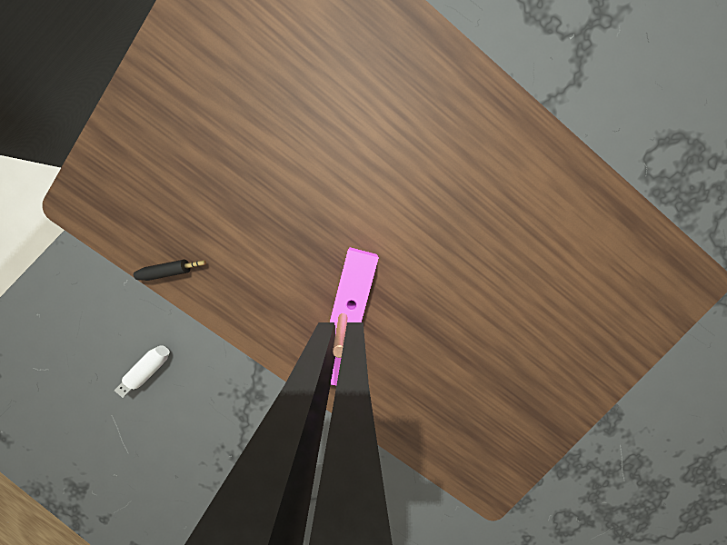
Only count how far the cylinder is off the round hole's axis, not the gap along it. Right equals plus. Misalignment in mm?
-3.5 mm
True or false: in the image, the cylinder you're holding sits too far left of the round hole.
True
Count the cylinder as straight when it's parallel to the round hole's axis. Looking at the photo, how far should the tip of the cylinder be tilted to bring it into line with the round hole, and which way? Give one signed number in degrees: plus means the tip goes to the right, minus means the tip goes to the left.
2°
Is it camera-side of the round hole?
Yes.
